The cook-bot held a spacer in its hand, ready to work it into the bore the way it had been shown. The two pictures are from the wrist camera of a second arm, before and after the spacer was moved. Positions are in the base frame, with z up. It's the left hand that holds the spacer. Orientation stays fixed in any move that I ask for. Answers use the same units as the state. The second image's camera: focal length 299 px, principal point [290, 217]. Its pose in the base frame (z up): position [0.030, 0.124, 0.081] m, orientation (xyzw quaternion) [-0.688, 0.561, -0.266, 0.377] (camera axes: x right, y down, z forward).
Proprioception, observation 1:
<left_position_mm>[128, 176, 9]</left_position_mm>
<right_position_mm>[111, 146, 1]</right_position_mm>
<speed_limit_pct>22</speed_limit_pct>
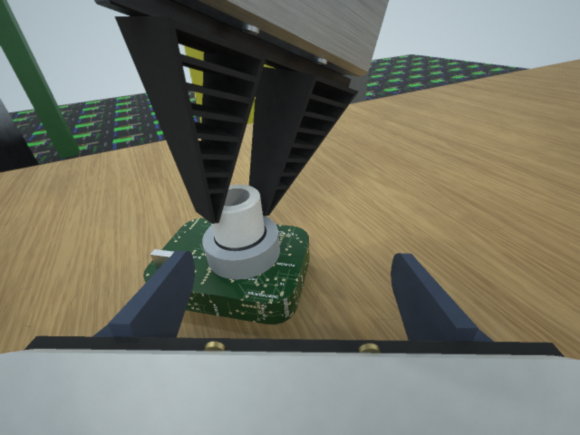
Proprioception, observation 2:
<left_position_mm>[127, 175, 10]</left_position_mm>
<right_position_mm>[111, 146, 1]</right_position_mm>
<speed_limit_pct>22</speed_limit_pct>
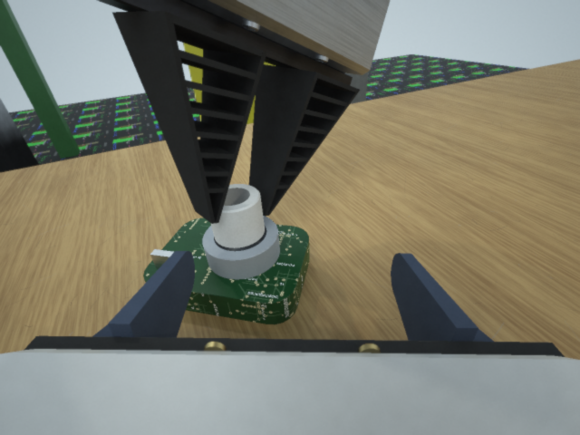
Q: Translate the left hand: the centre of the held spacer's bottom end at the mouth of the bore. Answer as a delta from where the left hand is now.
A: [0, 0, -1]

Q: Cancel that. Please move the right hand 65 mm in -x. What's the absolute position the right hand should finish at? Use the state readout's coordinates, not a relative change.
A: [46, 146, 1]
